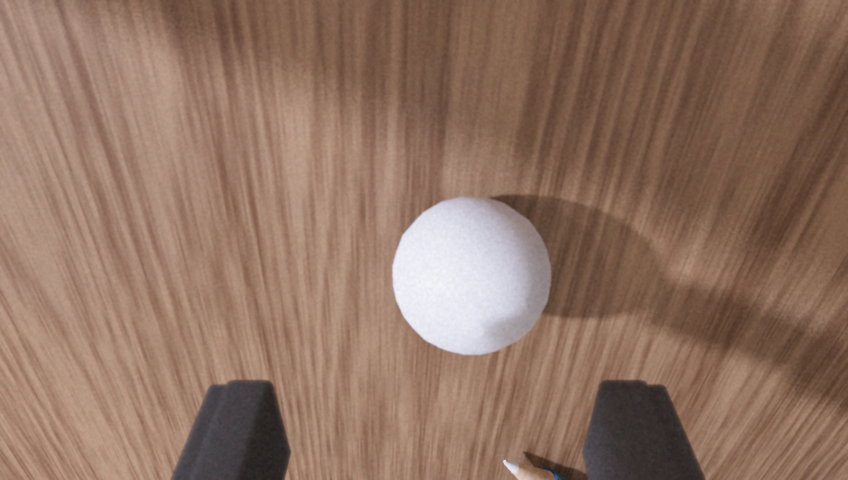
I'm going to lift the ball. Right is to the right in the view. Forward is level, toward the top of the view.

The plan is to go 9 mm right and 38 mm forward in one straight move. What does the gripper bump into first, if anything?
Nothing
